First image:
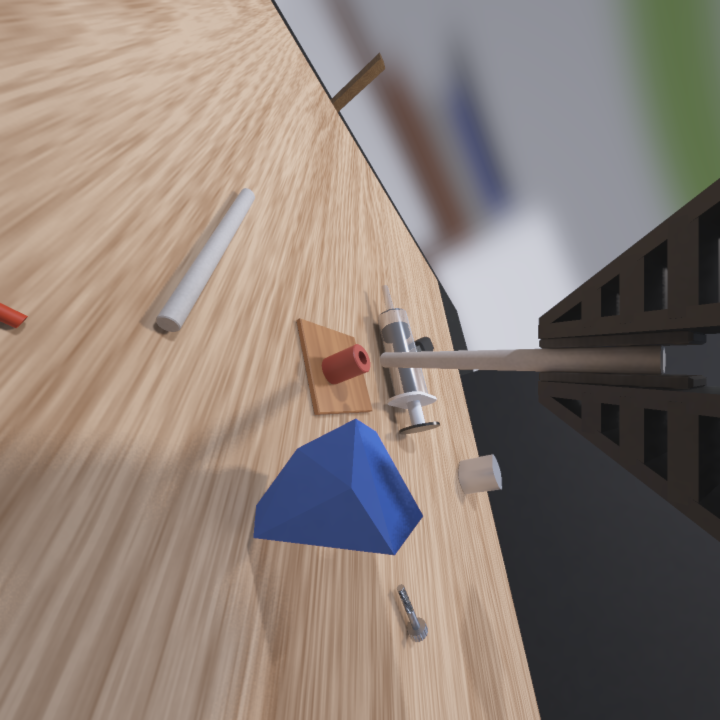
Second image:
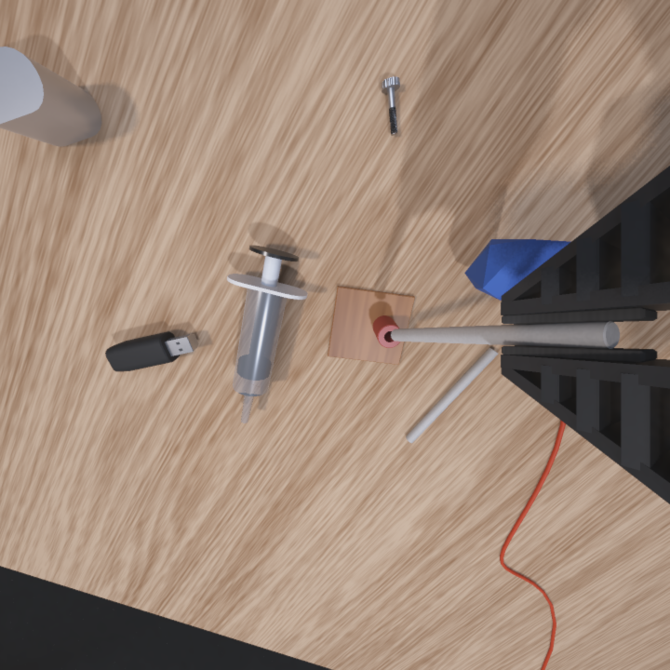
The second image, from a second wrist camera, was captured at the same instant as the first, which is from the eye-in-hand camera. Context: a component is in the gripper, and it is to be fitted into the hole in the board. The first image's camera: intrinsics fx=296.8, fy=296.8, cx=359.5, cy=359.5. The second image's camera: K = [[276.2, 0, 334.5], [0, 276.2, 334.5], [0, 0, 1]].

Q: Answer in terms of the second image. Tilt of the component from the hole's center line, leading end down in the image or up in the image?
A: down

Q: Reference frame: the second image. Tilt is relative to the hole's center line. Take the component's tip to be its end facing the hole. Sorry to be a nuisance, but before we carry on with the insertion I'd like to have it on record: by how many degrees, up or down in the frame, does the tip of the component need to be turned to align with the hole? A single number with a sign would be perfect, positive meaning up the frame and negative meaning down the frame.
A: +19°

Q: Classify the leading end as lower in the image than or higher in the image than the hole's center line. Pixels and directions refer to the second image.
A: higher

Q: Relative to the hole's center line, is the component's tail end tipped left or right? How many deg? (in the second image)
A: 21 deg right
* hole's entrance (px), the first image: (362, 357)
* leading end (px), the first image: (384, 360)
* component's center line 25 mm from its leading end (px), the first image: (443, 360)
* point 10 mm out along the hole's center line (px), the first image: (385, 348)
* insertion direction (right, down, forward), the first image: [-0.82, 0.34, 0.46]
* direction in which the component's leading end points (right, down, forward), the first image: [-0.65, 0.00, 0.76]
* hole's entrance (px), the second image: (390, 336)
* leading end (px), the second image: (395, 334)
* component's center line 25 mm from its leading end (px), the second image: (437, 334)
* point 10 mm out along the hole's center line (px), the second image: (394, 344)
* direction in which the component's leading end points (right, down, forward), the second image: [-0.37, 0.00, 0.93]
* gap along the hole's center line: 9 mm
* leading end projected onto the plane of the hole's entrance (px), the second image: (391, 328)
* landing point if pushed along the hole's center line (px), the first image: (365, 367)

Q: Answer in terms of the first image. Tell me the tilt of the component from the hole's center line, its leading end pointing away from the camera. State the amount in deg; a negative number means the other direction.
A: +25

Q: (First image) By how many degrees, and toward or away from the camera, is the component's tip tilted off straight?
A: 25 degrees, away from the camera.
